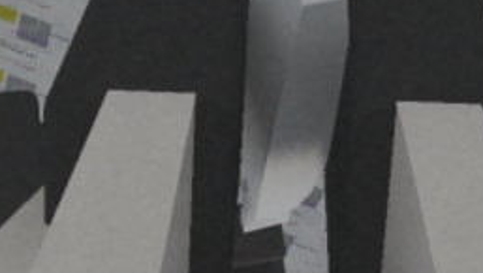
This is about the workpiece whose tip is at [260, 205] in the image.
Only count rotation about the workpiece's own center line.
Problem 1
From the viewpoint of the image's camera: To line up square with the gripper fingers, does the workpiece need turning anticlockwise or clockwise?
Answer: Clockwise
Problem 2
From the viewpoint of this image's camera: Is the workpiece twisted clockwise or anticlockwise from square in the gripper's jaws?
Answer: Anticlockwise
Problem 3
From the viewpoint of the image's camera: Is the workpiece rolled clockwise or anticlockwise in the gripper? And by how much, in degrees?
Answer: 16 degrees anticlockwise
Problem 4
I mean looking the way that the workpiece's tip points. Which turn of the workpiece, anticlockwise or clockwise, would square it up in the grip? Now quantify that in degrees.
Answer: 16 degrees clockwise
